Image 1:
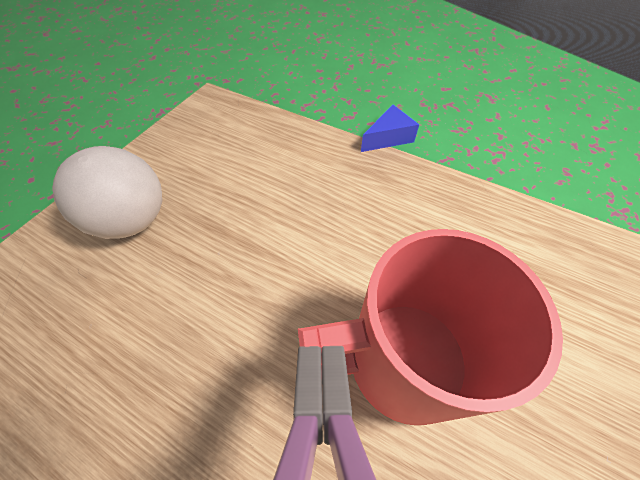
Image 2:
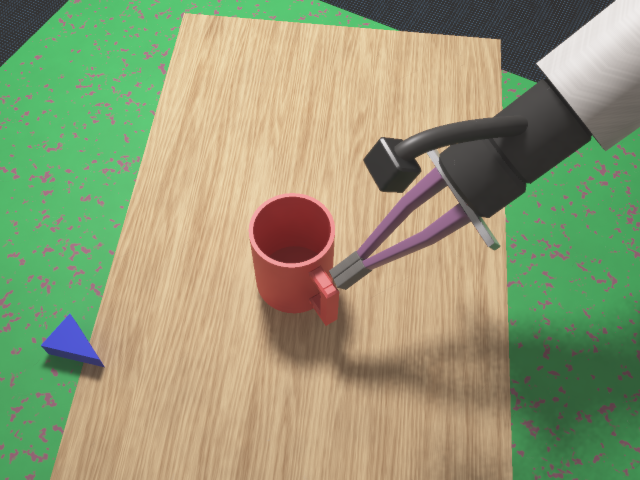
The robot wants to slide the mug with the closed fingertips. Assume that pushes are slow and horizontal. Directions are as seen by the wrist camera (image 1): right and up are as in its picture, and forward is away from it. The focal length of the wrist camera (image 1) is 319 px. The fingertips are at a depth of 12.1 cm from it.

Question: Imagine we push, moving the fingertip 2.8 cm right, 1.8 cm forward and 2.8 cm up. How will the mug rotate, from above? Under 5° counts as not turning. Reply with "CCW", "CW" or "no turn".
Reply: CW

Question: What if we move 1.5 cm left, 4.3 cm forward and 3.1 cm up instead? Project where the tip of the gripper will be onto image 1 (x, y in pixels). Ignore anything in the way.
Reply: (292, 267)

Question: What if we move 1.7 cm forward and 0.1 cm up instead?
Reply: (321, 342)
